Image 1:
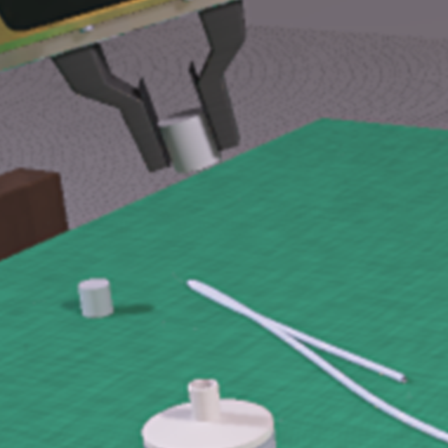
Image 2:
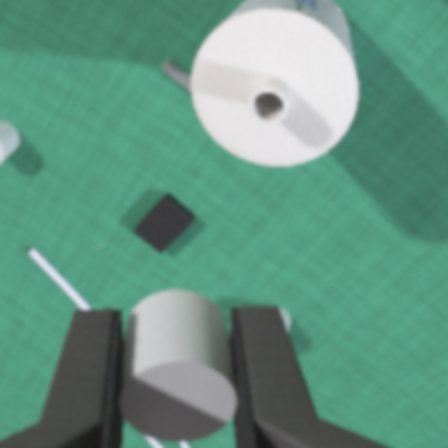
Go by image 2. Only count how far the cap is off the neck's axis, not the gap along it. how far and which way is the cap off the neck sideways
2.3 mm left
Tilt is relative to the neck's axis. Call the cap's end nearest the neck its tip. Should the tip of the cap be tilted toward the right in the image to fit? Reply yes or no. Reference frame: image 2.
yes
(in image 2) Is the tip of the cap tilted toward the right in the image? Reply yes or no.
no
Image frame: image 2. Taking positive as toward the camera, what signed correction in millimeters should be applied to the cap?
+16.7 mm
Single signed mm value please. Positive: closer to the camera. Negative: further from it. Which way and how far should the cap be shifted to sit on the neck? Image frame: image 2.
16.7
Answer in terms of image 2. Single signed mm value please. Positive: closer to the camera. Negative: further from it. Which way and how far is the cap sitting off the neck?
-16.7
